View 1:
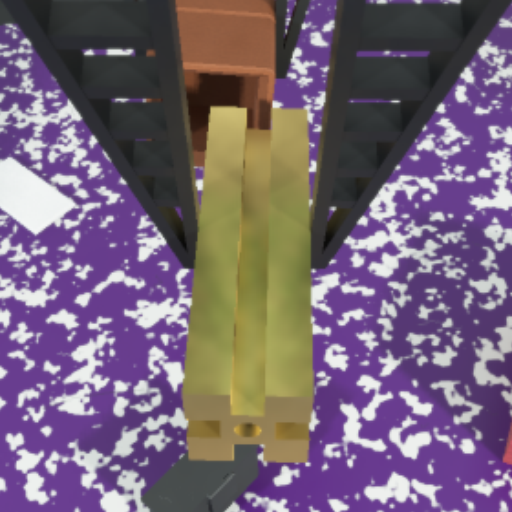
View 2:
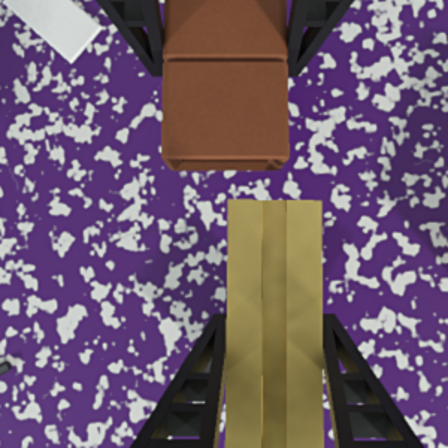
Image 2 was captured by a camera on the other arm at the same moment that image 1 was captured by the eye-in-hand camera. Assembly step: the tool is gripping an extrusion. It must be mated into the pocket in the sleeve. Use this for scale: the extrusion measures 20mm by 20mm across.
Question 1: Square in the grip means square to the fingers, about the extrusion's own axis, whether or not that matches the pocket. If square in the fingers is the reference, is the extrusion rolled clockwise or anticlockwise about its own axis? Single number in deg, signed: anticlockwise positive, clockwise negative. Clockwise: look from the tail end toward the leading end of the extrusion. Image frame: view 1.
0
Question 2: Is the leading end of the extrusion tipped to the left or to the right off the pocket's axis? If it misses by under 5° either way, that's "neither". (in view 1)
neither
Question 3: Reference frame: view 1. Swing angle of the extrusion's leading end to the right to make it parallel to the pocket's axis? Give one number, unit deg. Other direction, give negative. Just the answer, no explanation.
-1
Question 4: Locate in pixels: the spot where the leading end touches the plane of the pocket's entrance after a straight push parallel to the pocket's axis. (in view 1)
[259, 122]
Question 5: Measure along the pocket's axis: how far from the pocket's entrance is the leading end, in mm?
8 mm
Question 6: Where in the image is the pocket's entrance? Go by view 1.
[208, 119]
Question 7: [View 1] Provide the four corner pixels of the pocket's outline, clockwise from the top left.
[159, 75], [259, 82], [252, 160], [160, 154]
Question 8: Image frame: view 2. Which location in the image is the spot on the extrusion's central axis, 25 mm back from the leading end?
[274, 314]
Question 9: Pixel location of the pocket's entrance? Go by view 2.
[225, 165]
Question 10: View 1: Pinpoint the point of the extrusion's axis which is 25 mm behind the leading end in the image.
[255, 229]
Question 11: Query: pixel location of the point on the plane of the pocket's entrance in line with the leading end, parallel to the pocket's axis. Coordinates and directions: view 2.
[274, 165]
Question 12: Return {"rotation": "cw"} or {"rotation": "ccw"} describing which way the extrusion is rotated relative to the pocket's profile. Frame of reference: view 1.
{"rotation": "ccw"}
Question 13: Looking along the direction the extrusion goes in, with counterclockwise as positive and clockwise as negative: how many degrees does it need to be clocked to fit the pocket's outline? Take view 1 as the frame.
-4°
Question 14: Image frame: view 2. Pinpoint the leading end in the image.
[274, 200]
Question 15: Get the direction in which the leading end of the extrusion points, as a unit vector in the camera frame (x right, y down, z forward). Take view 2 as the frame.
[0.01, -0.99, 0.16]
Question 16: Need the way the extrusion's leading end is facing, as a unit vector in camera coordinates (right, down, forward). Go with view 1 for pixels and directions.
[0.03, -0.75, 0.66]
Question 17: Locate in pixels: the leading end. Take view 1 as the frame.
[258, 145]
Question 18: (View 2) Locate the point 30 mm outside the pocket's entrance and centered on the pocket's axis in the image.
[225, 300]
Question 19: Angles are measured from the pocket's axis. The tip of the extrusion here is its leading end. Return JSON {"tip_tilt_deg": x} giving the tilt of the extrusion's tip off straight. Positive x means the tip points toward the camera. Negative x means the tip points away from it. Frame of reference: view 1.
{"tip_tilt_deg": 3}
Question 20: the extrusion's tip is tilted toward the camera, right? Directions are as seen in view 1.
yes
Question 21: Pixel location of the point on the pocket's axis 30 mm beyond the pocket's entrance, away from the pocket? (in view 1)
[200, 210]
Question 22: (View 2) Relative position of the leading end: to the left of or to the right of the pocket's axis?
Right
